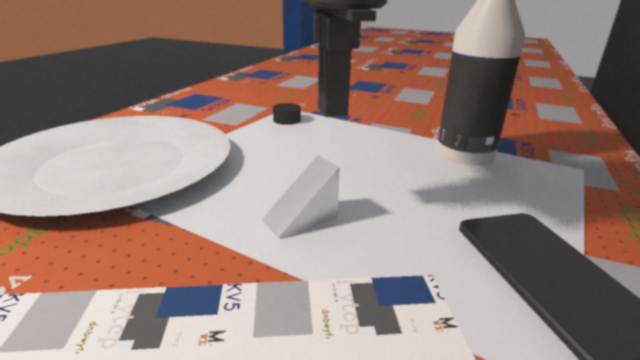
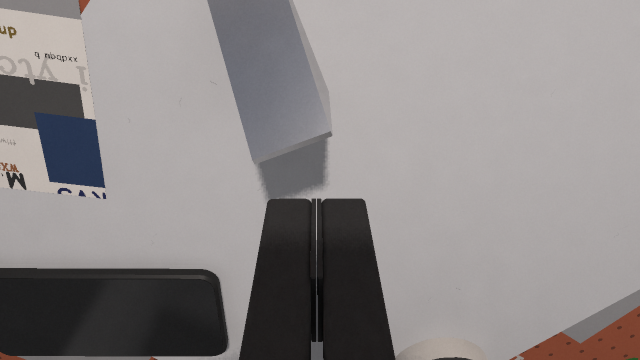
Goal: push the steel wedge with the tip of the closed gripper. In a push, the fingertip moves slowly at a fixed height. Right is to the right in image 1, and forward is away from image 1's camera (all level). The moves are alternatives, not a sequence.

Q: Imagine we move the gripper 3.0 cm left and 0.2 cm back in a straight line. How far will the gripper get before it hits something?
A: All the way

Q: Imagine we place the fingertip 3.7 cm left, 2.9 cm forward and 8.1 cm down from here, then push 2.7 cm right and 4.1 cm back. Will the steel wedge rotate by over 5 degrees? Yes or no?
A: Yes

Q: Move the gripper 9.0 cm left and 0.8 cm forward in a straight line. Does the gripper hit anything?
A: No.

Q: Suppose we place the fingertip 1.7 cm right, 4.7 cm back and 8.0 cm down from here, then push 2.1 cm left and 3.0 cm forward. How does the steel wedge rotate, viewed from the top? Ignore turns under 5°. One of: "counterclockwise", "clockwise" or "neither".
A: counterclockwise

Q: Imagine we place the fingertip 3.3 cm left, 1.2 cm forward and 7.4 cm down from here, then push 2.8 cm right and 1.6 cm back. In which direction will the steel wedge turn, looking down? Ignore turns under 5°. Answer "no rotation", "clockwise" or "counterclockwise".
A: clockwise

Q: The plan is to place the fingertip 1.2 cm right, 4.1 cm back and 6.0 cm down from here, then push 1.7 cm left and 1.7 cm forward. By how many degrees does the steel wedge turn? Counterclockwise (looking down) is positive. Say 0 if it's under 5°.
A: 23

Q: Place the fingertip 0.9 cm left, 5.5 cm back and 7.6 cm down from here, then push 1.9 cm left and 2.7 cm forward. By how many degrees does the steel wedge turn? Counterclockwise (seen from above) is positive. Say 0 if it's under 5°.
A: -37

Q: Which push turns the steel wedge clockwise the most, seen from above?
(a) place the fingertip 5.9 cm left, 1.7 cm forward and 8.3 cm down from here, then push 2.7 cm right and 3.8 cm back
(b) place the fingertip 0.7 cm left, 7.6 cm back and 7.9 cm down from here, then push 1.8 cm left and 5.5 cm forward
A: (b)

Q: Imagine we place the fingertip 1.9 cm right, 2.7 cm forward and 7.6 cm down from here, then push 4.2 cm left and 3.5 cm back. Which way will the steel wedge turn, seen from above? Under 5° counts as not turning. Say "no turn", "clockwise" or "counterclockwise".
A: counterclockwise

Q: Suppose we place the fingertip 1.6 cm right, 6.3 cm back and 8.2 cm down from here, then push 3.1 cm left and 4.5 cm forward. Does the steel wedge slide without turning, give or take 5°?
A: No.

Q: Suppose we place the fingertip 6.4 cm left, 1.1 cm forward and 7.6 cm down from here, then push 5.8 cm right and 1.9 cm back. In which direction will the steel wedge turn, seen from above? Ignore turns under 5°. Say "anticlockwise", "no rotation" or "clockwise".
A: clockwise

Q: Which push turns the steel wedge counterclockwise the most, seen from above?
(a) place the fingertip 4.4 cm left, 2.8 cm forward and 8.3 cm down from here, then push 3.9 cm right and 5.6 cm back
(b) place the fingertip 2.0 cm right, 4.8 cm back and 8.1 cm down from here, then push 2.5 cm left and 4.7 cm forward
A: (b)

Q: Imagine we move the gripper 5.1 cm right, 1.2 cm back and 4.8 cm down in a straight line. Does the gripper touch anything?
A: No
